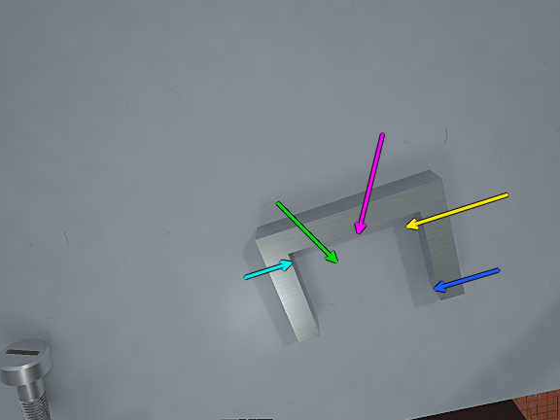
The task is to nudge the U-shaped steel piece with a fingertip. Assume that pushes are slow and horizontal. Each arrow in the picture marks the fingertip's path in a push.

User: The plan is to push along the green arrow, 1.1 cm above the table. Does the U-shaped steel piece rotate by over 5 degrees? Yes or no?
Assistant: Yes
